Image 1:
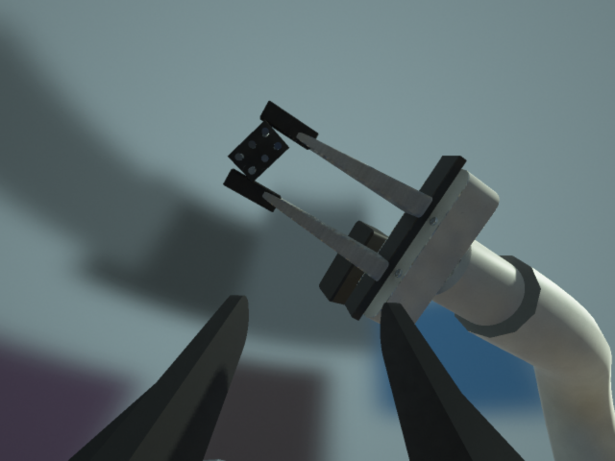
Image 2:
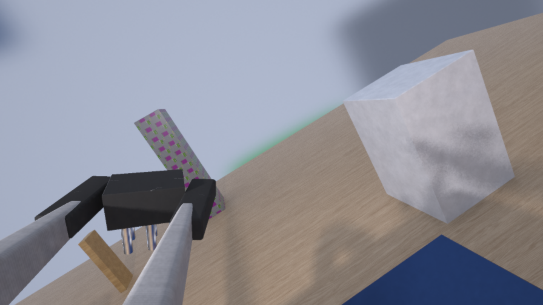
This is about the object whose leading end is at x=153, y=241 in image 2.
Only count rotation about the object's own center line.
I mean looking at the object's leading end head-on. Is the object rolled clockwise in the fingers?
Yes
